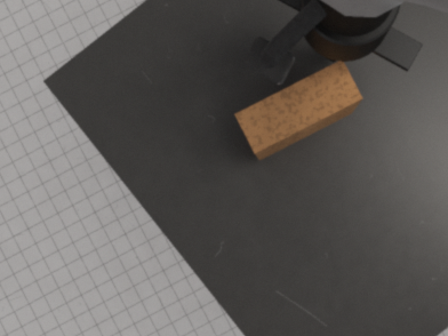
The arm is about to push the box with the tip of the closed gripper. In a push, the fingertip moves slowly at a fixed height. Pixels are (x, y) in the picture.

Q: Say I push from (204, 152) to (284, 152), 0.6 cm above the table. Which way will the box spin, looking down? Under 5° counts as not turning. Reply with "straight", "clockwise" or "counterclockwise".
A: counterclockwise
